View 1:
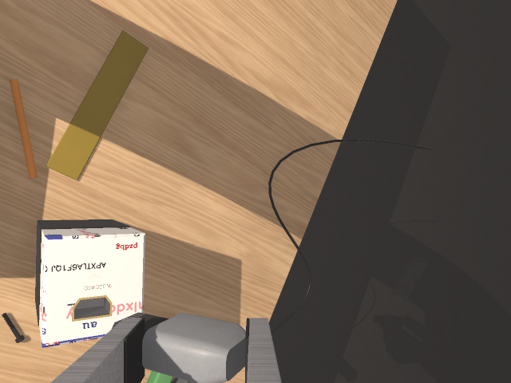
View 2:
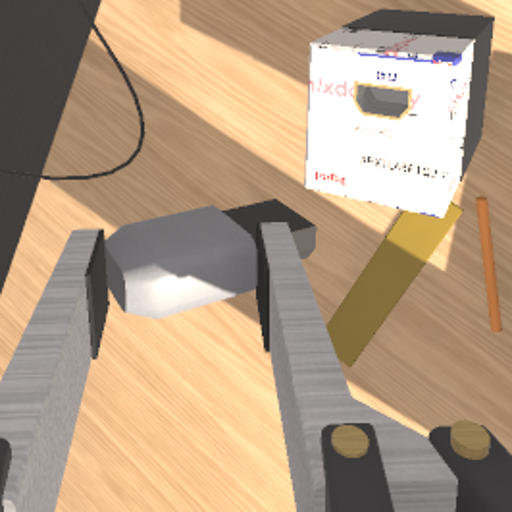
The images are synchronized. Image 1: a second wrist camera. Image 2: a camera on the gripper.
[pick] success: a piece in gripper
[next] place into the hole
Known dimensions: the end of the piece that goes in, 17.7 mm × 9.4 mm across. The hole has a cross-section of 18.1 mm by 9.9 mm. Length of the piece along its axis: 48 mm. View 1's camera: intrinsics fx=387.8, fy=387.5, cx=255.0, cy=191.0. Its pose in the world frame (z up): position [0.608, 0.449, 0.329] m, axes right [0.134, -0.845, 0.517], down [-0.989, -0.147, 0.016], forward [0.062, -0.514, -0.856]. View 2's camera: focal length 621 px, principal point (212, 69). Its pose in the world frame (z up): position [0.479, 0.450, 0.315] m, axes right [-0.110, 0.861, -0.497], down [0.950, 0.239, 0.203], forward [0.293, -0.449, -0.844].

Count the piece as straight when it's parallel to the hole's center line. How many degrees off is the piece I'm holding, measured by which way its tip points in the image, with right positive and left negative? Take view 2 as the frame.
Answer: 33.1°
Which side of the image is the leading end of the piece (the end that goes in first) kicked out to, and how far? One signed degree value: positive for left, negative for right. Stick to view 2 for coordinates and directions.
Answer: -33.1°
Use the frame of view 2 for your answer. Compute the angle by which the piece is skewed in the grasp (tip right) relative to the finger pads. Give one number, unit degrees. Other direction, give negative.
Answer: +64.2
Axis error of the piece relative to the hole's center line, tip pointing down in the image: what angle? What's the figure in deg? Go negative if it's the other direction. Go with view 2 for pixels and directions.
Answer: +0.2
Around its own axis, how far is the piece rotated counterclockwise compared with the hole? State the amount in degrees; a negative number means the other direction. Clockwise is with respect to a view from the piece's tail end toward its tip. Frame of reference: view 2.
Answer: +1.5
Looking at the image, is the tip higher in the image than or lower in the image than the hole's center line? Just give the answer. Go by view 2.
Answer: Lower
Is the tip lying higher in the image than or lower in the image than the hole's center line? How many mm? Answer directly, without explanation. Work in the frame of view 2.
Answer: Lower, 13.2 mm
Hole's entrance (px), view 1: (92, 307)
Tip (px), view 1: (126, 329)
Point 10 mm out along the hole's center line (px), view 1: (95, 312)
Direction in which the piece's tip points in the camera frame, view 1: [-0.90, -0.03, 0.43]
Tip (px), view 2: (295, 228)
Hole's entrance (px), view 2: (381, 101)
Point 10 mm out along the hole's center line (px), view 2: (373, 108)
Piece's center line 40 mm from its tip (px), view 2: (146, 267)
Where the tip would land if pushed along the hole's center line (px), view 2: (379, 137)
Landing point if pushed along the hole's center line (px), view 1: (93, 283)
